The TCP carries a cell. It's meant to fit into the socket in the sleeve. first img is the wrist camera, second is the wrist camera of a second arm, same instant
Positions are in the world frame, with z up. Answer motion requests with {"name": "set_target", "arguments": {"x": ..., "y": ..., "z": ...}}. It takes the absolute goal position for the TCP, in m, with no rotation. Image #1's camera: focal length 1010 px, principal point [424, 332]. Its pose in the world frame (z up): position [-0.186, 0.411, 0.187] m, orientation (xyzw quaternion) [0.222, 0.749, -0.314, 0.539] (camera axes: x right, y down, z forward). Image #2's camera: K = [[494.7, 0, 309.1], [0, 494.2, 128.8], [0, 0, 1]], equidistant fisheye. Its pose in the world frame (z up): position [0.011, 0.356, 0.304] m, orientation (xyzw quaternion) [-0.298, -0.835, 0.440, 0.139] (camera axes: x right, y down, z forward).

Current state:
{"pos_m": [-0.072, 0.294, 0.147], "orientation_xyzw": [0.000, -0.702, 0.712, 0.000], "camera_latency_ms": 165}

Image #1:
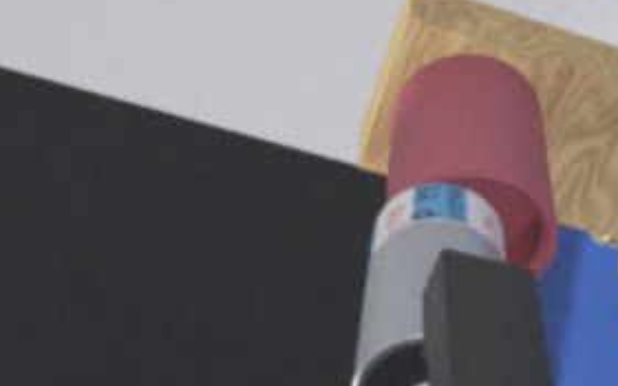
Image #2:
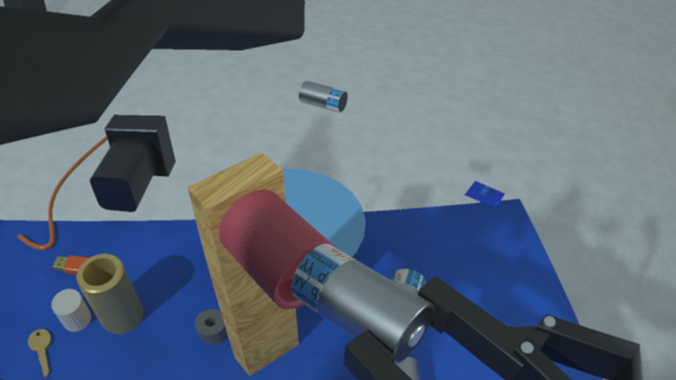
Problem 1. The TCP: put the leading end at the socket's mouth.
{"name": "set_target", "arguments": {"x": -0.072, "y": 0.291, "z": 0.140}}
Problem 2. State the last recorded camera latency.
165 ms
